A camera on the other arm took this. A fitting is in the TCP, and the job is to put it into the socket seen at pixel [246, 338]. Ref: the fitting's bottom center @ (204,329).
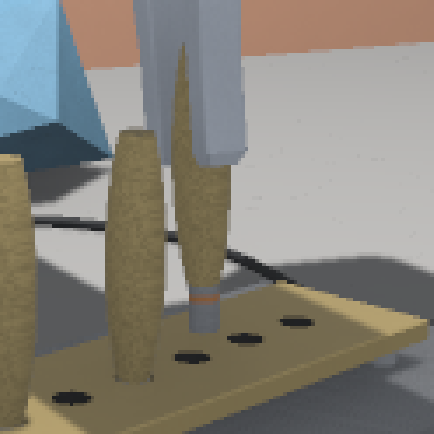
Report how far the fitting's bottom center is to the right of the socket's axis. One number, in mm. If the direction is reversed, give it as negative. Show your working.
Bottom at (204,329), socket at (246,338)
Gap along the axis ≈ 2.7 mm
Pushed straight in, it lands at (204,345)
Its miss has a component of 41.7 px left
Scale that way ≈ 6.08 px/mm
Offset = 41.7 / 6.08 = 6.9 mm
So: -6.9
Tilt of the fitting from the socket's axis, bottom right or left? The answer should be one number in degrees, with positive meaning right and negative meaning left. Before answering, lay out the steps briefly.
Bottom at (204,329)
20 mm back along its center line: (202,208)
If it were straight, that would be at (207,210)
The difference has a component of 5.6 px left
At about 6.26 px/mm, that's 5.6 / 6.26 = 0.9 mm
Its upper end leans asin(0.9 / 20) = 3° that way, so its bottom points right
So: 3
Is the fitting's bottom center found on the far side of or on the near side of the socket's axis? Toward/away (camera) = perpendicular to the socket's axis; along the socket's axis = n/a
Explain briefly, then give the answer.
Bottom at (204,329), socket at (246,338)
Gap along the axis ≈ 2.7 mm
Pushed straight in, it lands at (204,345)
Its miss has a component of 8.0 px to the near side
Scale that way ≈ 1.9 px/mm
Offset = 8.0 / 1.9 = 4.2 mm
So: near side
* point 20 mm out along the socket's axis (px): (250,221)
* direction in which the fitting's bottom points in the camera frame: [0.02, 0.97, 0.25]
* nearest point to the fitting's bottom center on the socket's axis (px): (246,323)
